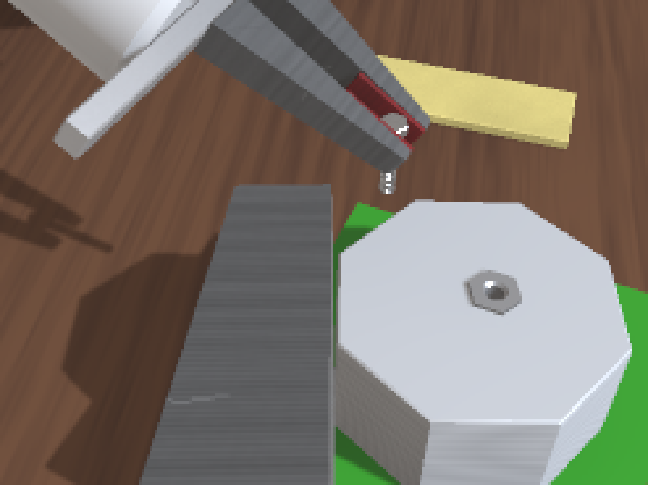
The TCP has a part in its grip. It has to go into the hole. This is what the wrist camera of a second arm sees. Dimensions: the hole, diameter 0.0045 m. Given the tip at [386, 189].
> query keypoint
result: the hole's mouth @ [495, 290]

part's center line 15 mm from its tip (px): [390, 150]
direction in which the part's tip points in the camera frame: [-0.06, 0.63, 0.78]
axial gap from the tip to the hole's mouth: 5.0 mm
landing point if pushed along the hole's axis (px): [385, 203]
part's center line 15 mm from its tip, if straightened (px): [390, 144]

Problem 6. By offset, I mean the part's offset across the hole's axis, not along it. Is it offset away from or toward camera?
Away

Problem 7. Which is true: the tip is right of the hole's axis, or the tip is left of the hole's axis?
left

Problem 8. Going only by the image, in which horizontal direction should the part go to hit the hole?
Rightward

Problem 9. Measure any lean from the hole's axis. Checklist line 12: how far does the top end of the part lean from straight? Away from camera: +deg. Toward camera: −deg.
-7°

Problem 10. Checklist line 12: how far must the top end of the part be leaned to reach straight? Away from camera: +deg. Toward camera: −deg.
7°
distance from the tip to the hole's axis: 38.9 mm
